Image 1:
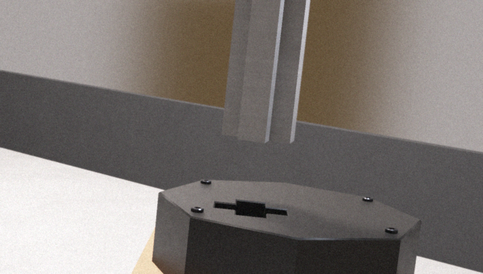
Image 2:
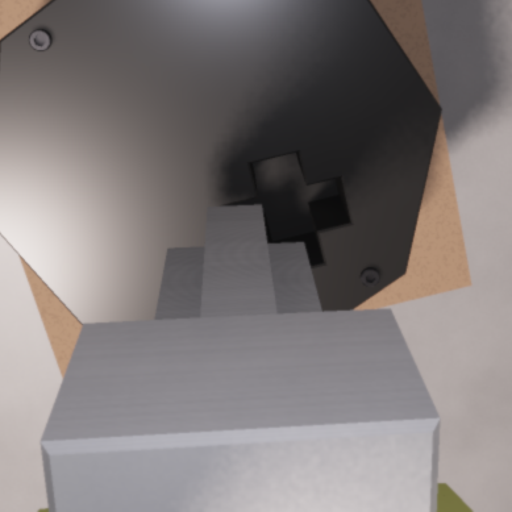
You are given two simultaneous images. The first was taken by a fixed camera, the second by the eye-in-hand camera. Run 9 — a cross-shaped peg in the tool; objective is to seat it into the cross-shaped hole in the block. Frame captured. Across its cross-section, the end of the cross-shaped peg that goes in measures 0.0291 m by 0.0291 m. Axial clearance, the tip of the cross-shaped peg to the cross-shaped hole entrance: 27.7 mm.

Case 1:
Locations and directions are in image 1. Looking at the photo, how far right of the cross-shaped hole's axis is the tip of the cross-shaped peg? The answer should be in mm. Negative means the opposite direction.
-0.4
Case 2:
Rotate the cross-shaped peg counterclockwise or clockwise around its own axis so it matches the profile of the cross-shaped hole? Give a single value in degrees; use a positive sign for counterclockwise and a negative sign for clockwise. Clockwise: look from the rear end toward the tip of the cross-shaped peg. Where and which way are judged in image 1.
+12
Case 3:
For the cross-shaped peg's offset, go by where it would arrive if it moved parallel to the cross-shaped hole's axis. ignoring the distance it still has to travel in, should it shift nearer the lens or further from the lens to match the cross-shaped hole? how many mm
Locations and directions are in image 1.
nearer the lens, 13.4 mm
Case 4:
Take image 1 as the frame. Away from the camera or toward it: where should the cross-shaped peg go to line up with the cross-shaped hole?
Toward it
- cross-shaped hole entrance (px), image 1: [251, 208]
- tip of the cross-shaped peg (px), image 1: [258, 137]
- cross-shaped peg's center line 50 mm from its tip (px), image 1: [271, 18]
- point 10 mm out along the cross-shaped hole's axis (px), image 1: [253, 184]
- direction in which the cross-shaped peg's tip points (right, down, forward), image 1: [-0.11, 0.99, 0.12]
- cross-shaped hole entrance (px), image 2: [287, 215]
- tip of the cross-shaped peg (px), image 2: [237, 270]
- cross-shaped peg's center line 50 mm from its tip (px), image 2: [241, 387]
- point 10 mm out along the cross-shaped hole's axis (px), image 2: [291, 228]
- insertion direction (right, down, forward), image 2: [-0.08, -0.30, 0.95]
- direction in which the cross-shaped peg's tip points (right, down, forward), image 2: [-0.08, -0.30, 0.95]
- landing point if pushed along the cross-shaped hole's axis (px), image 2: [235, 228]
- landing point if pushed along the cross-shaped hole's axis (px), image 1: [250, 201]
